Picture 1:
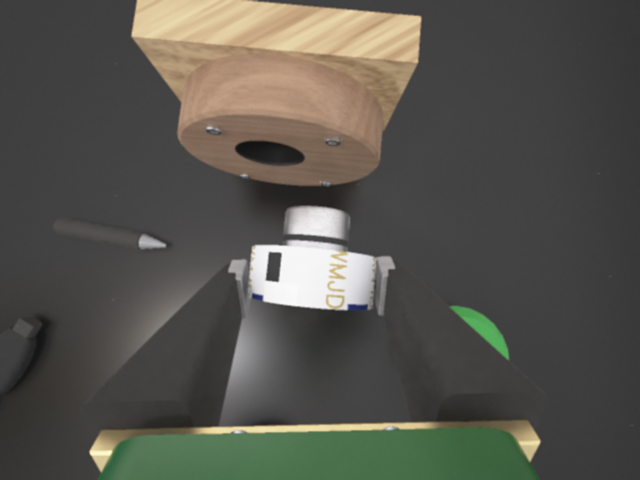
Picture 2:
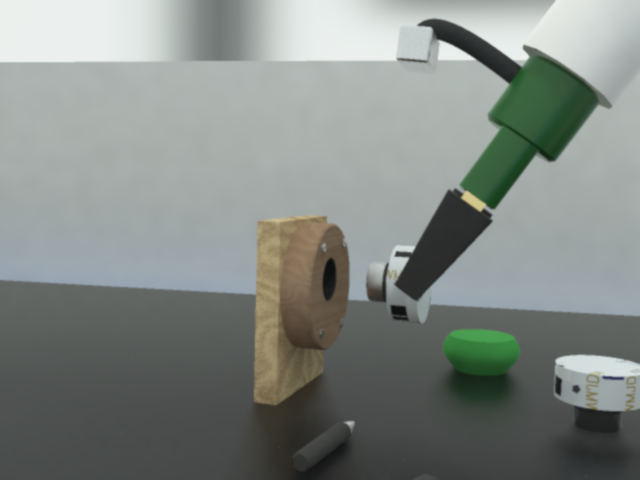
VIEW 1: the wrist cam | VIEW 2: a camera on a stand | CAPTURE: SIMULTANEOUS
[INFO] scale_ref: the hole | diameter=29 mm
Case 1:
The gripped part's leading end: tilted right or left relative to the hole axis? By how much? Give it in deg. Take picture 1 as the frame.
0.0 deg

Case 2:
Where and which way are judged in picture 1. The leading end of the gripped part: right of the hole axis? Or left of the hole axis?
right

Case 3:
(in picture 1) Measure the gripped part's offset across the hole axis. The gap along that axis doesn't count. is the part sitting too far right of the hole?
yes

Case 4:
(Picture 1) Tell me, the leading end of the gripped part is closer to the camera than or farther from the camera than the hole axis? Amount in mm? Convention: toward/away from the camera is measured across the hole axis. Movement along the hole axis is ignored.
farther, 1 mm
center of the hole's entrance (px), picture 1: [270, 154]
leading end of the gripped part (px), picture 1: [318, 212]
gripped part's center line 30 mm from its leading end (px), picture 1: [311, 280]
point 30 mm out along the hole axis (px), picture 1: [262, 220]
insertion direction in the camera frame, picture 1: [0.10, -0.99, 0.10]
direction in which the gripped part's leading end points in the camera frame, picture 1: [0.10, -0.99, 0.10]
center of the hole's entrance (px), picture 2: [329, 279]
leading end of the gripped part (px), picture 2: [371, 281]
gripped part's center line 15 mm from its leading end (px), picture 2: [391, 282]
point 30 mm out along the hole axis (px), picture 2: [371, 282]
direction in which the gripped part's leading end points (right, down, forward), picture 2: [-0.94, -0.05, 0.33]
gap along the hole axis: 24 mm
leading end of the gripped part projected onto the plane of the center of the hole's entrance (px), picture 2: [340, 279]
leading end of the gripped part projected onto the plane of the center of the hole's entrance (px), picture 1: [323, 161]

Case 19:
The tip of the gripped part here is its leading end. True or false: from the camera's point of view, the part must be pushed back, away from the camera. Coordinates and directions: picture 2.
False

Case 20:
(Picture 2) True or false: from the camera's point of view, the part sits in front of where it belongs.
False
